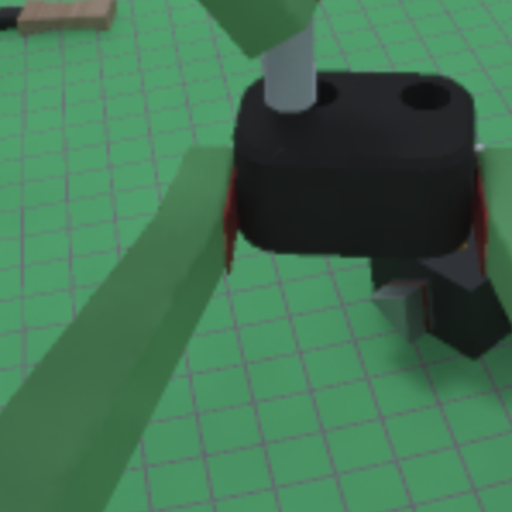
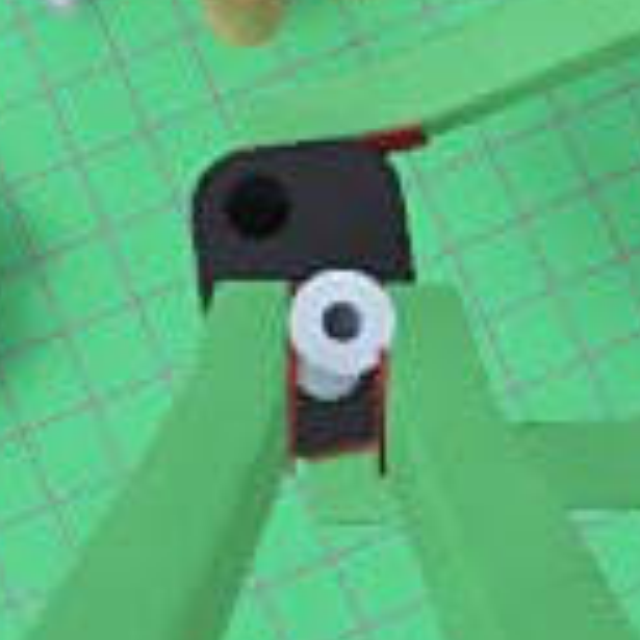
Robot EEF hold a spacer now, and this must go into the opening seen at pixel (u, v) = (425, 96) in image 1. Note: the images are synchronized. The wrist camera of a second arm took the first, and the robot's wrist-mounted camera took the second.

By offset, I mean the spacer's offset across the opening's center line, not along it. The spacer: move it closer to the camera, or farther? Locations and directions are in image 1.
Farther
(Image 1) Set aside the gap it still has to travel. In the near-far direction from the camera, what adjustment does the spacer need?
Move it farther from the camera.
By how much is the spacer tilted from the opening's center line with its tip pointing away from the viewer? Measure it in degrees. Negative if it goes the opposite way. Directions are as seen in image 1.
2.1
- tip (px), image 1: [290, 97]
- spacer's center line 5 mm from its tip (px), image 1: [289, 70]
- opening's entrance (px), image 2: [257, 206]
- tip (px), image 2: [328, 365]
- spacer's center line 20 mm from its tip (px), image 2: [336, 340]
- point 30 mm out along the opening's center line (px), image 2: [249, 145]
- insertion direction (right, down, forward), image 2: [-0.02, 0.35, 0.94]
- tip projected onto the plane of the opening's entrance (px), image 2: [327, 368]
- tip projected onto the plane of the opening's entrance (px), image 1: [291, 113]
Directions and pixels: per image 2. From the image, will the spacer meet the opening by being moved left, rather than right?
Yes
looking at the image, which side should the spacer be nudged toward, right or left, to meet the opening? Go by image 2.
left
